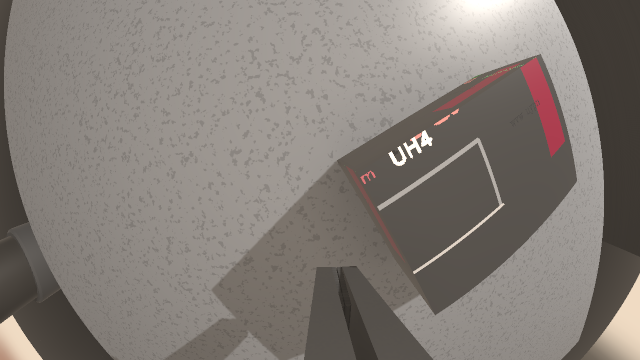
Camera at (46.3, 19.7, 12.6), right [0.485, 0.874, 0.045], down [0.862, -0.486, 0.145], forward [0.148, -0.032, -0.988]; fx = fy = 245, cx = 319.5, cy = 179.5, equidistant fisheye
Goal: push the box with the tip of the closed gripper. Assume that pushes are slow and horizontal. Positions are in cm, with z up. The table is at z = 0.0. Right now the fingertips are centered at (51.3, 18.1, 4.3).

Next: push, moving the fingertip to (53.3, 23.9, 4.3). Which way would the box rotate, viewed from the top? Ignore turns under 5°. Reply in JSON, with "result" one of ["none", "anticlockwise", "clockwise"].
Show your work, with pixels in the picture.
The push goes from (335, 280) to (471, 243).
In the picture, it goes mostly right.
The center of mass is at (470, 170). Projected to the push's height, it's at (491, 174).
The push's line passes below the center of mass.
Pushing right, below the center of mass, turns it counterclockwise.
Answer: {"result": "anticlockwise"}
